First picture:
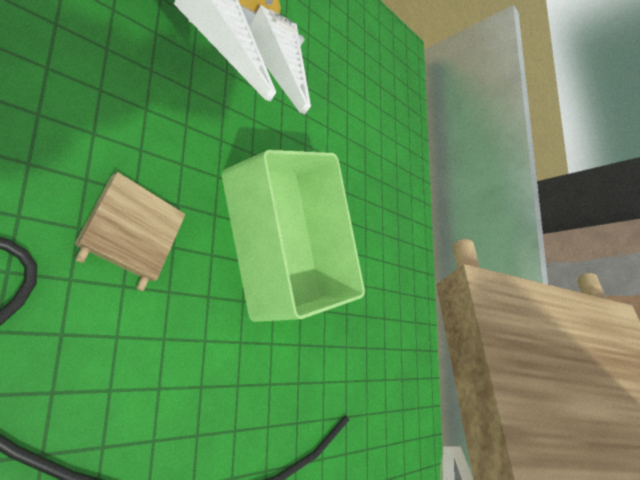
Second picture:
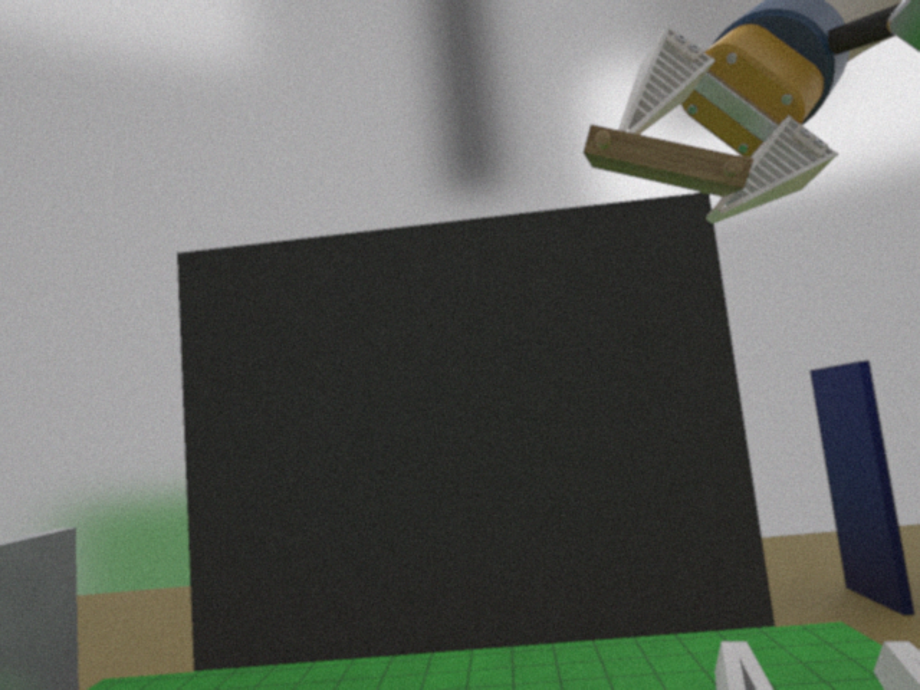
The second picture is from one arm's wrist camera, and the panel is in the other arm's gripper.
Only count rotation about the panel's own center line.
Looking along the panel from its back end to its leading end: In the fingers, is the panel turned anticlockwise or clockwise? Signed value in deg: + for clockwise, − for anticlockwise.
25

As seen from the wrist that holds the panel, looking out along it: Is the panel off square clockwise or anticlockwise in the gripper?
Clockwise

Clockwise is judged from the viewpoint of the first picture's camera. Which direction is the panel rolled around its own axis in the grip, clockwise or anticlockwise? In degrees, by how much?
Clockwise, 25°
